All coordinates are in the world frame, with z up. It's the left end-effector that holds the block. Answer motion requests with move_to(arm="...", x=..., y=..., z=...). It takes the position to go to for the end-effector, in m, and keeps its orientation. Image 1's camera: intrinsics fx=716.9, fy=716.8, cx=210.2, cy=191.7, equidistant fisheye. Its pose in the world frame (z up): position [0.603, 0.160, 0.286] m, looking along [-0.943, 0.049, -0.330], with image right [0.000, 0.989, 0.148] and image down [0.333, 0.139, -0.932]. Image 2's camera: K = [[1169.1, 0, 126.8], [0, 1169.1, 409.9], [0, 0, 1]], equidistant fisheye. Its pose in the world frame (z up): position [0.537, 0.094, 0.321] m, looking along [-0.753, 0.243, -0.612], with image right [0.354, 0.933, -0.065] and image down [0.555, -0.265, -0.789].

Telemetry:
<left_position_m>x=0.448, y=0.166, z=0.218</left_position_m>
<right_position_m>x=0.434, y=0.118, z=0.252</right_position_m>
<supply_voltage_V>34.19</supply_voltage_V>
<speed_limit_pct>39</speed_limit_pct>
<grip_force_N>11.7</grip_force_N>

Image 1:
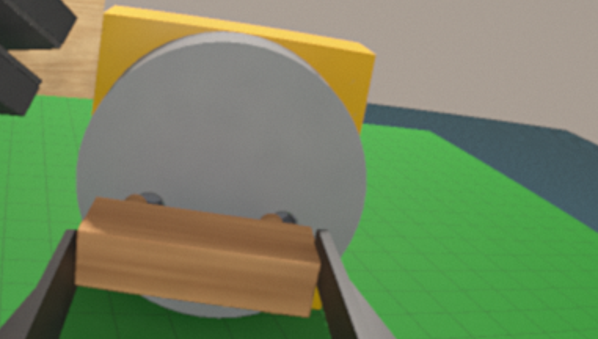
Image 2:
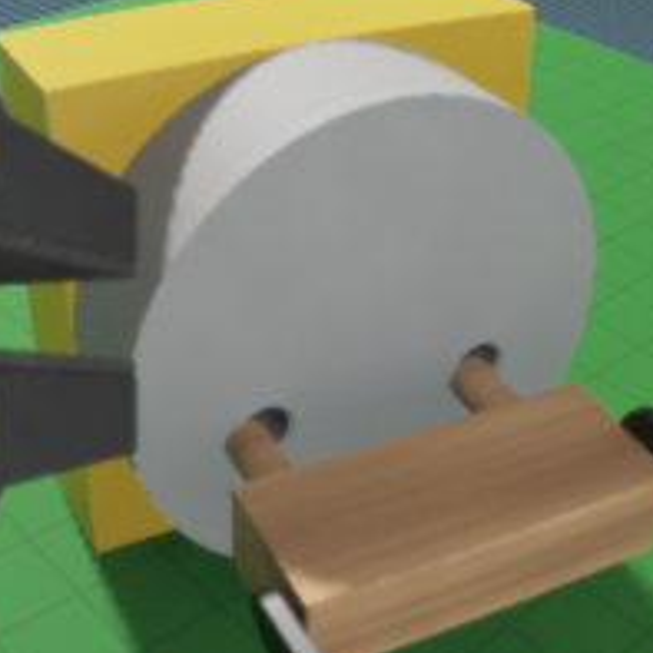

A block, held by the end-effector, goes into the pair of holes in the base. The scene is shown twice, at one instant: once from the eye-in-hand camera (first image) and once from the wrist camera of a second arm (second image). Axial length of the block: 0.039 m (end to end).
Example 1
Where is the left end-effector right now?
x=0.448, y=0.166, z=0.218
